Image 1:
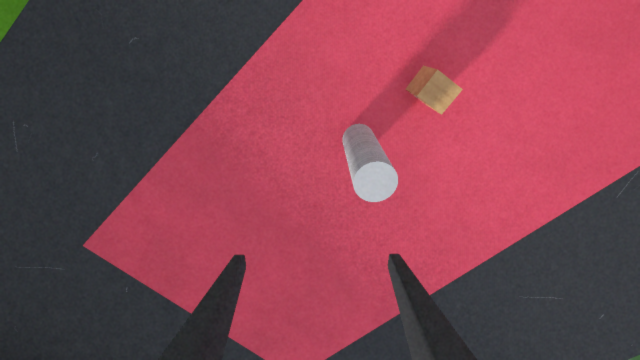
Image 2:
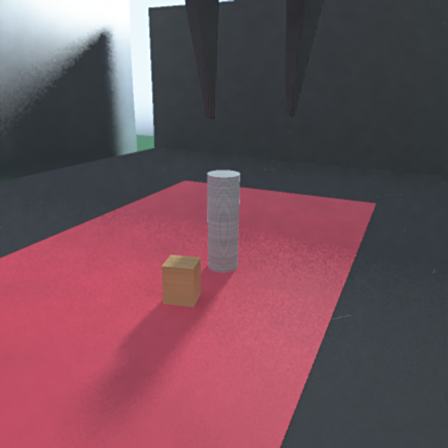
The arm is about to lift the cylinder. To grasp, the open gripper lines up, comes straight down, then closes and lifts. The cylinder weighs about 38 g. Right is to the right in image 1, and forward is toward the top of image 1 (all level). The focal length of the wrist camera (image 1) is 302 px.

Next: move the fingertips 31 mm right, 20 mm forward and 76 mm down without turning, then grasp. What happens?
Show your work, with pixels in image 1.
Open fingertips: (311, 162) and (411, 161)
Their height above the table: 46 mm
Way in: clear.
The fingers overlap it by 35 mm from their tips.
Width at the pads: 25 mm
Once gripped, the pads press on it head-on.
Weight: about 38 g
Center of mass: (365, 157), 1 mm horizontally from the middle of where it's gripped
The pads can hold that.
Answer: It's held firmly, and lifts cleanly.
